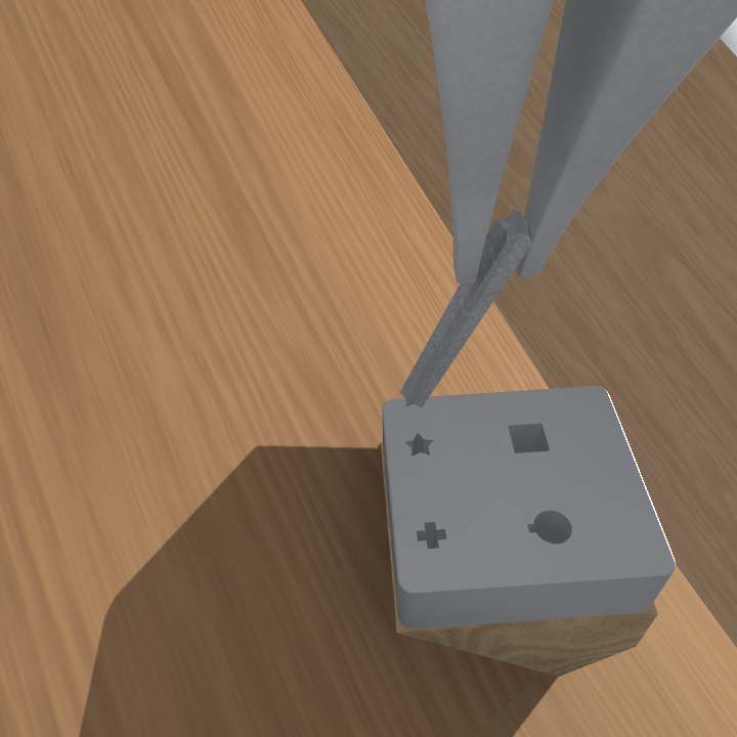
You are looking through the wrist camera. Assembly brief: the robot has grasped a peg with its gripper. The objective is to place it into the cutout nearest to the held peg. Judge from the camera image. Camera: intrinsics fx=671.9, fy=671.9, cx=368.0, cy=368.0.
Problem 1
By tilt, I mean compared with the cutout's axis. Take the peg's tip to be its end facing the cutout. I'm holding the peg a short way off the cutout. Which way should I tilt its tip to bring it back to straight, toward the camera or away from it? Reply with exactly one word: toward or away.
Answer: toward

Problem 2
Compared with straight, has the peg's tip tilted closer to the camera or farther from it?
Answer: Farther from the camera.

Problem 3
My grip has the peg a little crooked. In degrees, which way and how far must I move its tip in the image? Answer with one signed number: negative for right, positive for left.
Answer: -13°

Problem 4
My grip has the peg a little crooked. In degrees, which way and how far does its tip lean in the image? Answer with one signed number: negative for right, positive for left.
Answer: 13°

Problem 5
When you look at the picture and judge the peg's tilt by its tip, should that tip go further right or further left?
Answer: The tip should go further right.

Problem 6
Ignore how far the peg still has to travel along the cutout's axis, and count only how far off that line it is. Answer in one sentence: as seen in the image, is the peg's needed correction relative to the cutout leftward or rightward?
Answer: Its needed correction is rightward.

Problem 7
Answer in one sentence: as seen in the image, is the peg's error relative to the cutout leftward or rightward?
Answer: Its error is leftward.

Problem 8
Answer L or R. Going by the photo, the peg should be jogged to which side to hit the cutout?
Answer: R

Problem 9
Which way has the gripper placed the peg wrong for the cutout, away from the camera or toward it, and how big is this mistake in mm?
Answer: Toward the camera, 3.4 mm.
